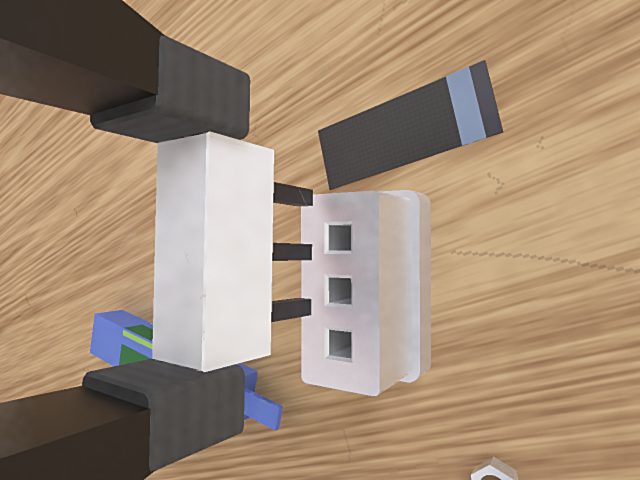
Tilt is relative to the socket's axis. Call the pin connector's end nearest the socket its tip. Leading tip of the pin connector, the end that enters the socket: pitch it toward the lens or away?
Away
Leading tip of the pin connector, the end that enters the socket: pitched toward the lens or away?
Toward the lens
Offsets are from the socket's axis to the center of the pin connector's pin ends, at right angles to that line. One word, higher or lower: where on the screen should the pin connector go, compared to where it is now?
lower
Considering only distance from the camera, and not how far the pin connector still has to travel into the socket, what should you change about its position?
Move it closer to the camera
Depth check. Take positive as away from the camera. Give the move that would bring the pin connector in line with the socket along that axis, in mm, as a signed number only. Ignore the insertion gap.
-4.3
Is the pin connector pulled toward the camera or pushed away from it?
pushed
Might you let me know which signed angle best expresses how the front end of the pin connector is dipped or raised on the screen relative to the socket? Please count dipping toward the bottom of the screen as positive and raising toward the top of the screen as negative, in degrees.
+2°
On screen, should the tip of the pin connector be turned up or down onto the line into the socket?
up
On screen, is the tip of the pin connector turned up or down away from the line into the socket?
down
